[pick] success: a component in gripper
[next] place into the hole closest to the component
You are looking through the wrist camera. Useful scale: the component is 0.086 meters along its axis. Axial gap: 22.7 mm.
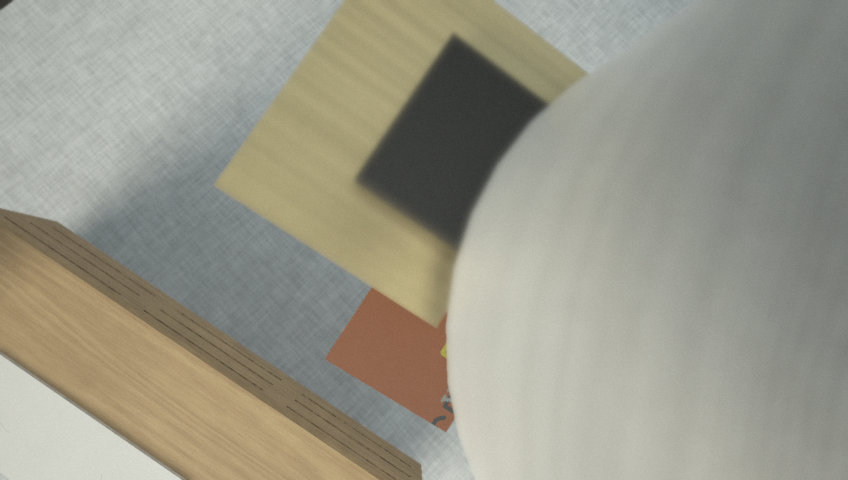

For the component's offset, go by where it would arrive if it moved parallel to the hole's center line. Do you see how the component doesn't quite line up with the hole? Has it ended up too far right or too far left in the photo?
It's ended up too far right.
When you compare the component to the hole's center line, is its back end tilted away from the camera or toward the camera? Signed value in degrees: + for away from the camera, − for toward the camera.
-3
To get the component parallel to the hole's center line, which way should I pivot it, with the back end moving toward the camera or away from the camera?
away
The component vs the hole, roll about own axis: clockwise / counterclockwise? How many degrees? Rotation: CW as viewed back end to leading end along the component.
counterclockwise, 11 degrees
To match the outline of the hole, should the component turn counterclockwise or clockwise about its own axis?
clockwise
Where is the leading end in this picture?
(386, 396)
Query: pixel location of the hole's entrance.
(348, 447)
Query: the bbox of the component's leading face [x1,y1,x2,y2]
[328, 360, 443, 430]
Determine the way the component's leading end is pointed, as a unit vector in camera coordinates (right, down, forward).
[-0.54, 0.83, -0.08]
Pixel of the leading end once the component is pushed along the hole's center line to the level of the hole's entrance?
(352, 450)
